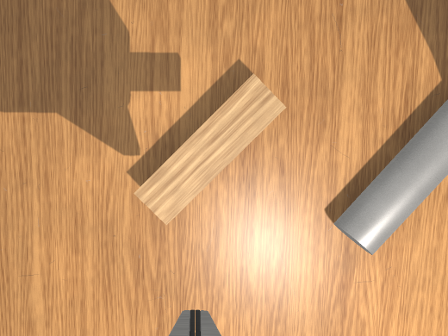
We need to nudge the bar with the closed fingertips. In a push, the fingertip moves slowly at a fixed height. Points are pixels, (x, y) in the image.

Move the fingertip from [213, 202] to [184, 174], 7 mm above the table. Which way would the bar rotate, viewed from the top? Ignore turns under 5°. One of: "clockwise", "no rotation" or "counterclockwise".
clockwise
